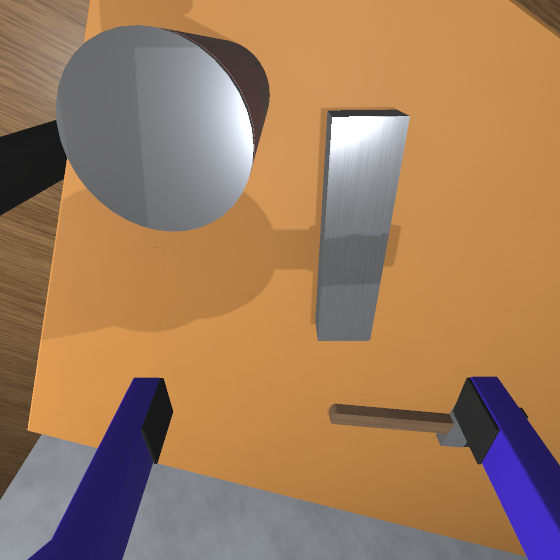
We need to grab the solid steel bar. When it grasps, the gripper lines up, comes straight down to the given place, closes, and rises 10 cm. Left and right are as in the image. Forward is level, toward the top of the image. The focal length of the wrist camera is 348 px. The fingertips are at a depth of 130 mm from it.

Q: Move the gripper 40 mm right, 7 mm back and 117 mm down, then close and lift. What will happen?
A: The fingers miss it, and close on air.
